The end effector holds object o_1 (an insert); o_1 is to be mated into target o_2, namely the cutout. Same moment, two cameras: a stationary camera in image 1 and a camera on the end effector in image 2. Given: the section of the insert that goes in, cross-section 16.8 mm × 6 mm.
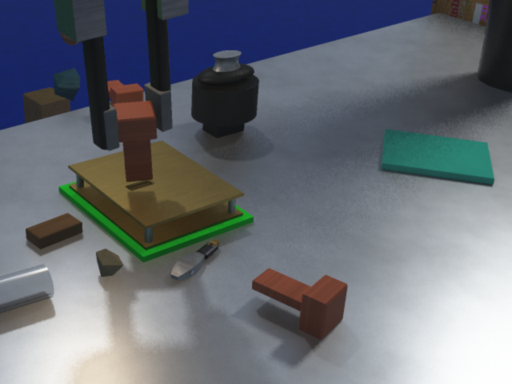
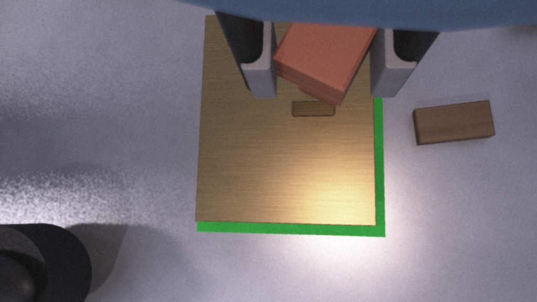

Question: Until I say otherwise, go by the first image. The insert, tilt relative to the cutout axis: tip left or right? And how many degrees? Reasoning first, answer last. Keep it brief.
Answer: Tip at x=139, y=178
30 mm back along its center line: x=136, y=137
If it were straight, that would be at x=139, y=136
The difference has a component of 3.0 px left
At about 1.63 px/mm, that's 3.0 / 1.63 = 1.8 mm
Its top leans asin(1.8 / 30) = 3° that way, so its tip points right
Answer: 3° right
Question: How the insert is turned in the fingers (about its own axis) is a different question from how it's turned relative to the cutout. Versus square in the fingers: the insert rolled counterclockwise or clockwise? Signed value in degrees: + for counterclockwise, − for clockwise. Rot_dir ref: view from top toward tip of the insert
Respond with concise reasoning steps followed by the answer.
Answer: Across its tip, its midline runs from x=126, y=180 to x=151, y=177
Square in the fingers, that would run from x=128, y=182 to x=149, y=174
So it's rolled about 27° clockwise
Answer: -27
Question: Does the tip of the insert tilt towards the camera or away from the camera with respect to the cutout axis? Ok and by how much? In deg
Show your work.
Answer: Tip at x=139, y=178
30 mm back along its center line: x=136, y=137
If it were straight, that would be at x=139, y=136
The difference has a component of 1.4 px towards the camera
At about 0.68 px/mm, that's 1.4 / 0.68 = 2.1 mm
Its top leans asin(2.1 / 30) = 4° that way, so its tip points away from the camera
Answer: 4° away
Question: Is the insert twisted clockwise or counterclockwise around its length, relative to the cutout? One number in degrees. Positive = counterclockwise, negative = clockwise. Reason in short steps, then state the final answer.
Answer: Across its tip, its midline runs from x=126, y=180 to x=151, y=177
Matched to the cutout, that would run from x=128, y=182 to x=149, y=174
So it's rolled about 27° clockwise
Answer: -27
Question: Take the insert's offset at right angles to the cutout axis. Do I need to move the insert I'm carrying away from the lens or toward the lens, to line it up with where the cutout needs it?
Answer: I need to move it away from the lens.
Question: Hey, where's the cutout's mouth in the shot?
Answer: x=140, y=184
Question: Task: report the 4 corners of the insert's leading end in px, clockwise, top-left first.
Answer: x=126, y=178, x=151, y=175, x=152, y=179, x=127, y=182
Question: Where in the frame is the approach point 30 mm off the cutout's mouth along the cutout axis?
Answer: x=140, y=143
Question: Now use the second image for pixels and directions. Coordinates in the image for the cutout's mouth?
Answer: x=313, y=107
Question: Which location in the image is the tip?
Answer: x=319, y=92
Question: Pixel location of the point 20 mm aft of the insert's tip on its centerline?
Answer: x=321, y=75
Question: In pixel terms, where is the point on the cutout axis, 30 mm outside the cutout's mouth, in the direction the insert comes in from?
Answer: x=307, y=85
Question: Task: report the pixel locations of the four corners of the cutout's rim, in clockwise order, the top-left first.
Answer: x=293, y=100, x=333, y=99, x=333, y=114, x=293, y=115
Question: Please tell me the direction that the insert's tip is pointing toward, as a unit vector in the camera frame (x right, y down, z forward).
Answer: [0.09, 0.18, 0.98]
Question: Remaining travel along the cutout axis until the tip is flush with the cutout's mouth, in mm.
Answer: 7.2 mm
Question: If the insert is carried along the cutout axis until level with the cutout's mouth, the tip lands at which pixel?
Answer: x=320, y=97
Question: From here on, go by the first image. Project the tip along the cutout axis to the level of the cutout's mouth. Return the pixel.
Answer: x=139, y=188
